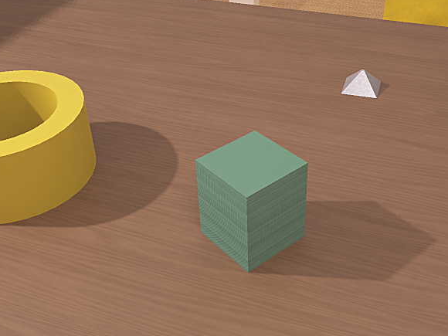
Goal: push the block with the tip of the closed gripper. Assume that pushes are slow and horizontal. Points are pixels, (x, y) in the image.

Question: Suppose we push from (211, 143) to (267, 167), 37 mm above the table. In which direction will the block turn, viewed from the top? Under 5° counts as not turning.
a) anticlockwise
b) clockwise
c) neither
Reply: b
